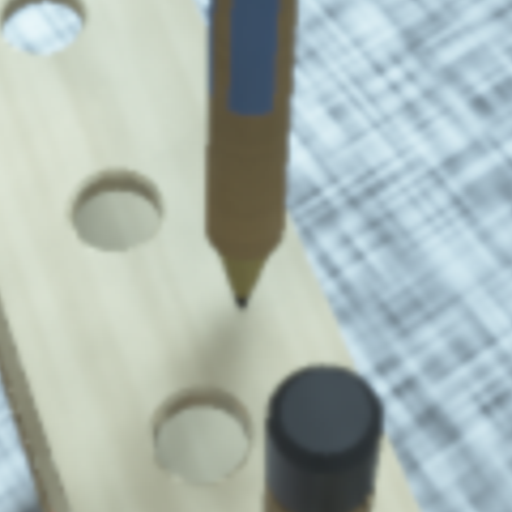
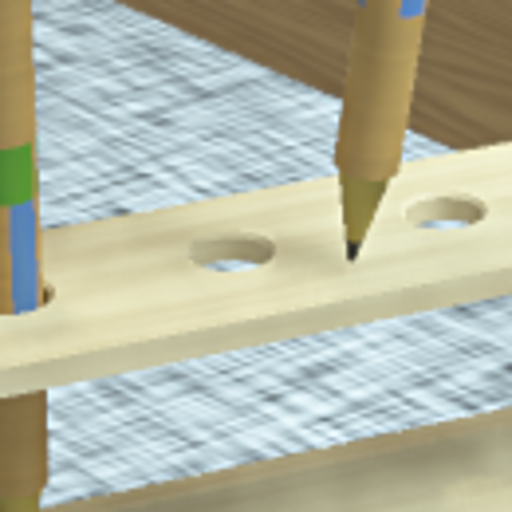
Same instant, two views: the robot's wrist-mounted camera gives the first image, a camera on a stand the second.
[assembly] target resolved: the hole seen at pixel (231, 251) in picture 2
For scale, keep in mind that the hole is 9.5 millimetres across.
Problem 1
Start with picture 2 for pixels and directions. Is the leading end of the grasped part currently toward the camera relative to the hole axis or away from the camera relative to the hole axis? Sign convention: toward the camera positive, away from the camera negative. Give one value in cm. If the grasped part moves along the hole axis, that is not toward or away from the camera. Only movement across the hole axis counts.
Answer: 0.39

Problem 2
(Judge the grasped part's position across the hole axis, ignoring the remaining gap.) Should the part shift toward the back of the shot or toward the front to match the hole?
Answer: Toward the back
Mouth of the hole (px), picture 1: x=200, y=435
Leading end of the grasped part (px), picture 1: x=241, y=307
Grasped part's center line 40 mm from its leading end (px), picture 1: x=252, y=38
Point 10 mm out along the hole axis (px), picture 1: x=199, y=391
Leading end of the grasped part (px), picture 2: x=350, y=261
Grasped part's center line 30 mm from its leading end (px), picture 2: x=387, y=34
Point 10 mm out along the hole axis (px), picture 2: x=229, y=175
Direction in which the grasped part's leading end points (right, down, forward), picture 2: [-0.18, 0.91, 0.37]
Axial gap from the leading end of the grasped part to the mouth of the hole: 0.02 cm
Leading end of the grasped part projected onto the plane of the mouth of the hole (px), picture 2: x=351, y=262
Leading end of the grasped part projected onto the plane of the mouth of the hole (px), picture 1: x=241, y=308
